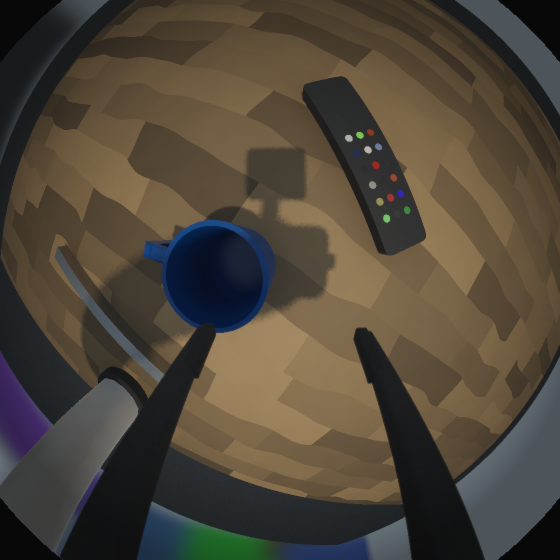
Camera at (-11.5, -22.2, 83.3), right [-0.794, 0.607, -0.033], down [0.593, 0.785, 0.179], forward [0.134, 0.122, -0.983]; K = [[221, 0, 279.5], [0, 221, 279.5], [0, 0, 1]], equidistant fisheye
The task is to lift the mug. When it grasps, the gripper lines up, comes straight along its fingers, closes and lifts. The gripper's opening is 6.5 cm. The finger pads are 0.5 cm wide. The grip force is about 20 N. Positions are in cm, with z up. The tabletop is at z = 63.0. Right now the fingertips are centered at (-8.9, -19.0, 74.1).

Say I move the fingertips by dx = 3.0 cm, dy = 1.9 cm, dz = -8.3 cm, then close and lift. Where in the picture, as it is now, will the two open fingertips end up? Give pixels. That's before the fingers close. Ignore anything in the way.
(234, 327) and (308, 329)

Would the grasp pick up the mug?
No.

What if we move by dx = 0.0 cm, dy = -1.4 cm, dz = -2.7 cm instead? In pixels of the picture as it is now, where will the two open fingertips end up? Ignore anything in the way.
(214, 293) and (328, 296)

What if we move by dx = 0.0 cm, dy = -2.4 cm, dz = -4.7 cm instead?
(214, 273) and (313, 276)

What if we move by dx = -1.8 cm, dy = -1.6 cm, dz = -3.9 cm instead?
(239, 268) and (346, 271)

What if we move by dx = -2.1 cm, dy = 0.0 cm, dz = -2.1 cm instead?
(255, 293) and (372, 296)

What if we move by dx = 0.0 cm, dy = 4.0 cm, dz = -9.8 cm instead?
(277, 320) and (346, 321)

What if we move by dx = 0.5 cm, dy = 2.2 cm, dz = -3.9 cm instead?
(249, 336) and (347, 338)

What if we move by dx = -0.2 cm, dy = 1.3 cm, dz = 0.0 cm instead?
(236, 347) and (370, 349)

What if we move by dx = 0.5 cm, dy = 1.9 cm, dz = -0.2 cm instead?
(235, 362) and (363, 363)
